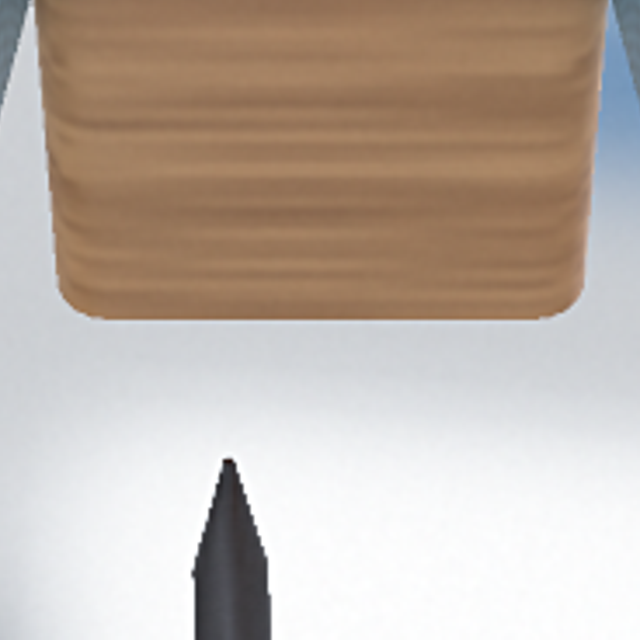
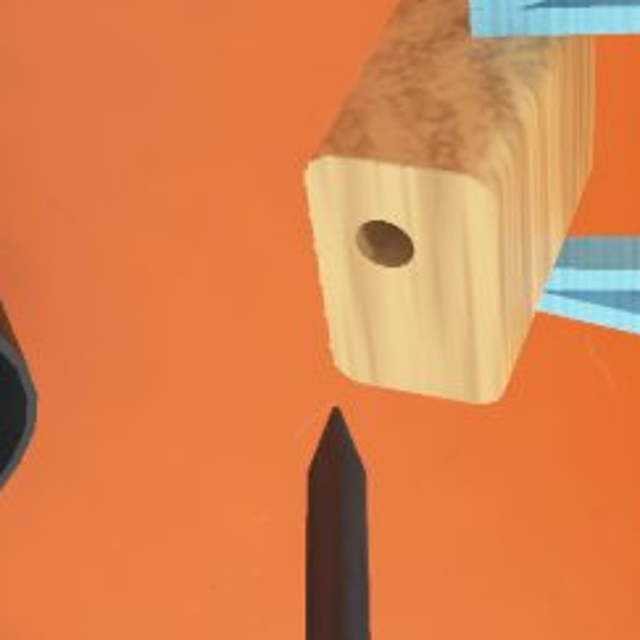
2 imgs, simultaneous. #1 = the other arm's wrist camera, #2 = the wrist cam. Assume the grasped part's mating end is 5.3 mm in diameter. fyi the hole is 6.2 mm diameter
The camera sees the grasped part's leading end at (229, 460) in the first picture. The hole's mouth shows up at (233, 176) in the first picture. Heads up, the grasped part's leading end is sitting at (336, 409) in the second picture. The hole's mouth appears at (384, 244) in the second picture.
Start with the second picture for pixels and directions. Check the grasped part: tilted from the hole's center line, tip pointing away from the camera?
yes
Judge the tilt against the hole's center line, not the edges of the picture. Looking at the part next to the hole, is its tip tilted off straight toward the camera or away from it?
Its tip is tilted off away from the camera.
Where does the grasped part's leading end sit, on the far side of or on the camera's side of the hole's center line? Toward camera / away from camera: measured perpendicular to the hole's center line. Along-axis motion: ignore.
camera's side
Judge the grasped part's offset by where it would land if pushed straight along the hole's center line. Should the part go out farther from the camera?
Yes
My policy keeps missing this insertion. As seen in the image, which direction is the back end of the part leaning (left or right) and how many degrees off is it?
Right, 19 degrees
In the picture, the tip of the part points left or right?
left
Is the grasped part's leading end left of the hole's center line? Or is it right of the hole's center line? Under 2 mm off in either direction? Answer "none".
right
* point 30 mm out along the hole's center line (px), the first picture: (241, 488)
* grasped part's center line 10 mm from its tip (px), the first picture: (231, 594)
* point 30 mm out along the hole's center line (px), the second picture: (277, 463)
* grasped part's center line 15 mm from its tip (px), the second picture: (337, 538)
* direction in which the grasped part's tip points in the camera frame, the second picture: [0.00, -0.77, 0.63]
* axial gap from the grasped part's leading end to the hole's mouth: 23.1 mm
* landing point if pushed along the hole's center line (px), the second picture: (414, 244)
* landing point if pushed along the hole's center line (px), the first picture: (221, 213)
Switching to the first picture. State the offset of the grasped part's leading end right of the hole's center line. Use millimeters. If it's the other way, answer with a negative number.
-0.8
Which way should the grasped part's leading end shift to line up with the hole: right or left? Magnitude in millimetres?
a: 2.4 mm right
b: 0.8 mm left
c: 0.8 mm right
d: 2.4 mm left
c
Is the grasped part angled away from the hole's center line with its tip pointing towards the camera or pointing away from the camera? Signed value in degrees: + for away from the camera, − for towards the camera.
20
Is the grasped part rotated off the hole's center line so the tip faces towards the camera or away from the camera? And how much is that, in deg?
20° away
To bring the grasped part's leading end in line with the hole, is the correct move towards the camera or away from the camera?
away
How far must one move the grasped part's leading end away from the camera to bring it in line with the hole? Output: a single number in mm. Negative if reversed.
3.1
